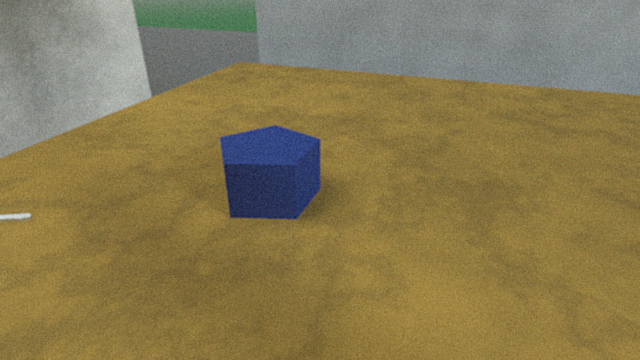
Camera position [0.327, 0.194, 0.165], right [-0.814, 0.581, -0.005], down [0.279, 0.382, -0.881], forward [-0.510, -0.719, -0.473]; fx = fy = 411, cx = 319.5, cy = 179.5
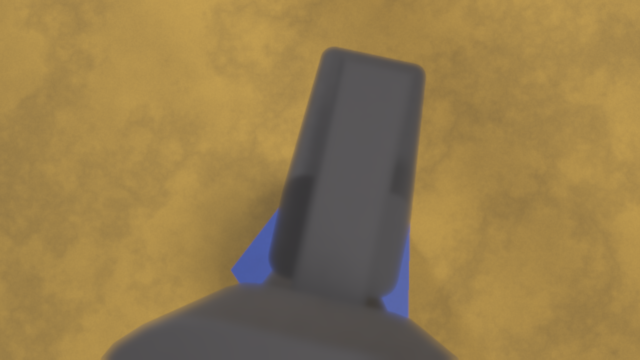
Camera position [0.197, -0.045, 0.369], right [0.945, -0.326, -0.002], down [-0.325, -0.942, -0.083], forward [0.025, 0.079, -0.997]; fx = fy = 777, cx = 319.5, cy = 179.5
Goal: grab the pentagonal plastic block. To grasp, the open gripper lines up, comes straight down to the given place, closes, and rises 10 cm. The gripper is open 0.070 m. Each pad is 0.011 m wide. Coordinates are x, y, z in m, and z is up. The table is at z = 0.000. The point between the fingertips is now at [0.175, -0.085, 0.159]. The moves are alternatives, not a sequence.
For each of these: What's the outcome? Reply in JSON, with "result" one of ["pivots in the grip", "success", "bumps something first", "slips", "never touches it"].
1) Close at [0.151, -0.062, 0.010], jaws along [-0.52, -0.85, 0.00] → {"result": "bumps something first"}
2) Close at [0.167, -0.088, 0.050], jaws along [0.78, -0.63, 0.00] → {"result": "never touches it"}
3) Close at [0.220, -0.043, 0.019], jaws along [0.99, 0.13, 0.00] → {"result": "bumps something first"}
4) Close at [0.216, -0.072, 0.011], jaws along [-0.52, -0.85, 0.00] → {"result": "success"}
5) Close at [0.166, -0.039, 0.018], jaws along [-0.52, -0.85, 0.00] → {"result": "slips"}
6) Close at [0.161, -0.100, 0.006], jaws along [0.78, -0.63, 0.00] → {"result": "never touches it"}
